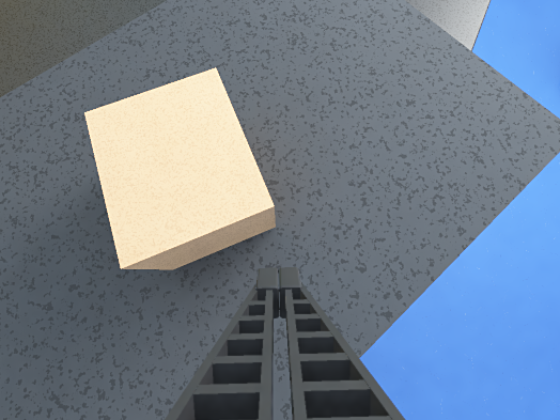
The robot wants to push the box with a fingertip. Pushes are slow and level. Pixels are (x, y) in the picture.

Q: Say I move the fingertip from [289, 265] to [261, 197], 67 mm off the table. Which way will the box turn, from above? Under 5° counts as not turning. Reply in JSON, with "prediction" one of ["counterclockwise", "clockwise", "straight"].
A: {"prediction": "counterclockwise"}

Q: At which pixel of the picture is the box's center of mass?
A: [192, 177]
